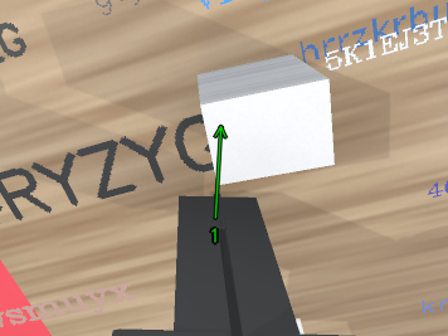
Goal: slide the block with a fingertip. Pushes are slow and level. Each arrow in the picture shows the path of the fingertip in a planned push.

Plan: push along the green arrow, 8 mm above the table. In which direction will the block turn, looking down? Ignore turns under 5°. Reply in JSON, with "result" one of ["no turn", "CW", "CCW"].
{"result": "CW"}
